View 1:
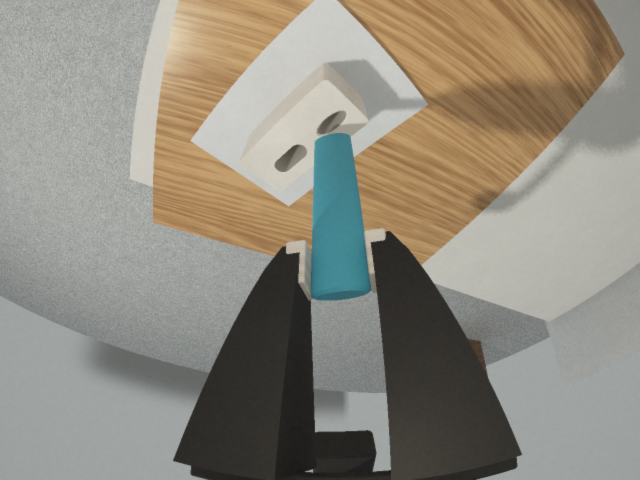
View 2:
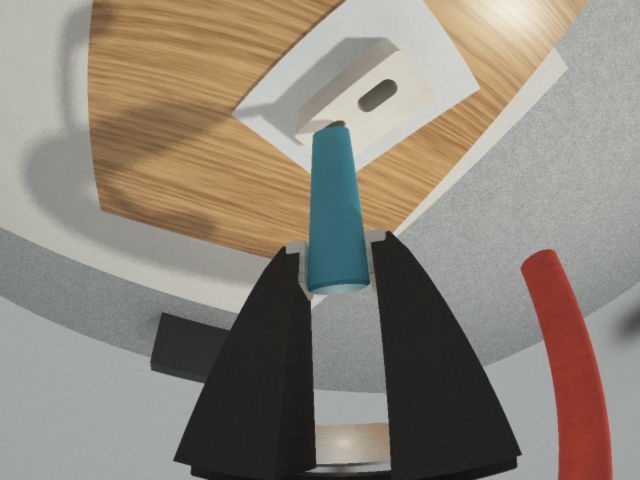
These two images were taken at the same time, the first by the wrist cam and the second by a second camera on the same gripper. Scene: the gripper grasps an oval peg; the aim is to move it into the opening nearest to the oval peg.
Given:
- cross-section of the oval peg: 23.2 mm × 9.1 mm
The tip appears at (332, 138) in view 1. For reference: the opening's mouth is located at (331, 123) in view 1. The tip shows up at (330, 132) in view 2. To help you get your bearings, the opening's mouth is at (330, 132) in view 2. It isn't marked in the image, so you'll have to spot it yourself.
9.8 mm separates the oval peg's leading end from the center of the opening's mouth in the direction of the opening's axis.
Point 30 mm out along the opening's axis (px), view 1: (333, 148)
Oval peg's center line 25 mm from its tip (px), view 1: (333, 161)
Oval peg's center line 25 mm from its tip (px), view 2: (332, 154)
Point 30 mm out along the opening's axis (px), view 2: (331, 158)
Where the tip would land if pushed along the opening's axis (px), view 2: (330, 125)
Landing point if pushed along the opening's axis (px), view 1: (331, 131)
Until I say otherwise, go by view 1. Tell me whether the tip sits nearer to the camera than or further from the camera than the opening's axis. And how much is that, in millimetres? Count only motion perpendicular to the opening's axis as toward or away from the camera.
5.9 mm further
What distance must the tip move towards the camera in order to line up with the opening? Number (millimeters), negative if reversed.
5.9
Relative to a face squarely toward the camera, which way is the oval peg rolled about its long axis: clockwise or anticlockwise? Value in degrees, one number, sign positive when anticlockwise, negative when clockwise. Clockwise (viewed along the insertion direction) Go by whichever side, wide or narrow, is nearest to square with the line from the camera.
9
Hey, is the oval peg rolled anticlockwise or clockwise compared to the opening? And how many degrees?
31° clockwise
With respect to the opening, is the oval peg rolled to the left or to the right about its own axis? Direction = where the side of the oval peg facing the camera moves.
Right
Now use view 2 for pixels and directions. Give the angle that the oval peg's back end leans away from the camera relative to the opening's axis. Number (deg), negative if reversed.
0
